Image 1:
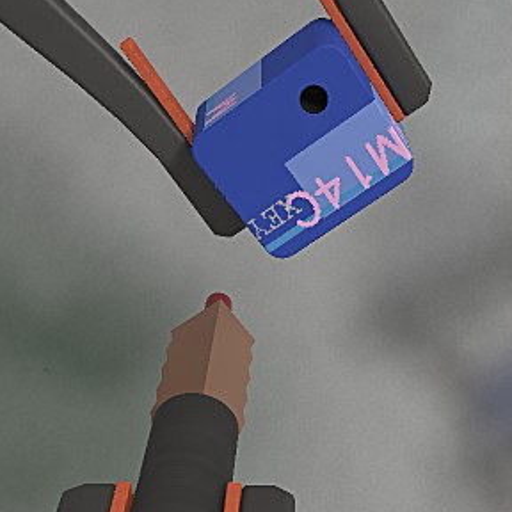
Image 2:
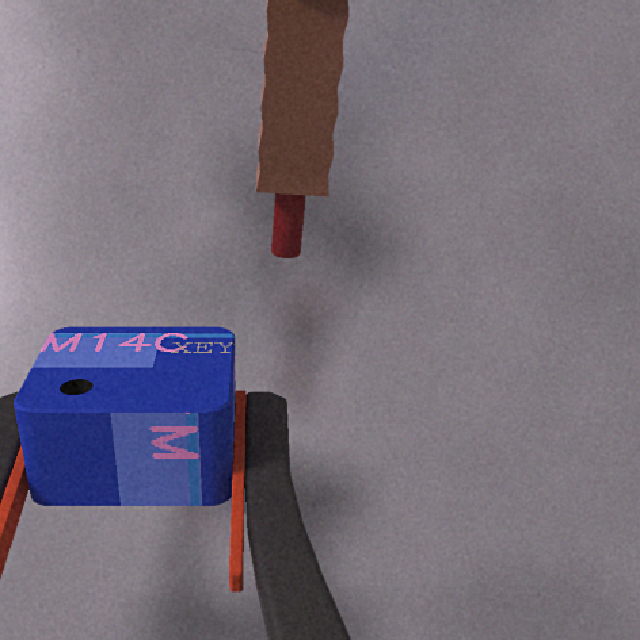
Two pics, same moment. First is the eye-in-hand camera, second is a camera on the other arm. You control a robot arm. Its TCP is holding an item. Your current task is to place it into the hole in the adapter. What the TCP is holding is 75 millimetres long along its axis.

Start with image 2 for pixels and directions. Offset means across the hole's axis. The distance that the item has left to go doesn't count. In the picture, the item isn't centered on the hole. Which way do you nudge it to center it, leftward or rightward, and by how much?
Leftward, 30 mm
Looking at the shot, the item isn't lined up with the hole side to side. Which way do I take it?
Left
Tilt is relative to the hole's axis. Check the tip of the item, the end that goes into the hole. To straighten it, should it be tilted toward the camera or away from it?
Toward the camera
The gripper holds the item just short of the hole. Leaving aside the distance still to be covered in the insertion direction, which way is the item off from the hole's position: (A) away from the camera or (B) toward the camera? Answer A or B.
A
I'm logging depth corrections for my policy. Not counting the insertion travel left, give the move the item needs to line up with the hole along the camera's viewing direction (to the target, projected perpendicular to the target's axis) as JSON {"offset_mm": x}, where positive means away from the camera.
{"offset_mm": -11}
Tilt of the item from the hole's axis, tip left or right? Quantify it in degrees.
3 degrees left
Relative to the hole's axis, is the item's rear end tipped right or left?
right
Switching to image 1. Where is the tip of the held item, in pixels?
(219, 303)
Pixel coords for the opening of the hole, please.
(313, 99)
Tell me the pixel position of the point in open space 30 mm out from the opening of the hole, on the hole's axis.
(324, 171)
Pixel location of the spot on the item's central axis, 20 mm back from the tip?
(206, 370)
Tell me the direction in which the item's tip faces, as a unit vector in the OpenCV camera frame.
[0.01, -0.62, 0.78]
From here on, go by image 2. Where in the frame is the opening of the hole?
(76, 386)
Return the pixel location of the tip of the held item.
(285, 253)
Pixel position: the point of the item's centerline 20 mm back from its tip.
(297, 109)
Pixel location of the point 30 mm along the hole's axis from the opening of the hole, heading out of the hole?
(47, 168)
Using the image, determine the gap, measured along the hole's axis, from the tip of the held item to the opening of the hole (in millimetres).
14
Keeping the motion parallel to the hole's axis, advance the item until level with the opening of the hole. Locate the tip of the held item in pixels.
(284, 342)
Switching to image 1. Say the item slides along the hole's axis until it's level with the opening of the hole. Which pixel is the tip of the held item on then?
(221, 263)
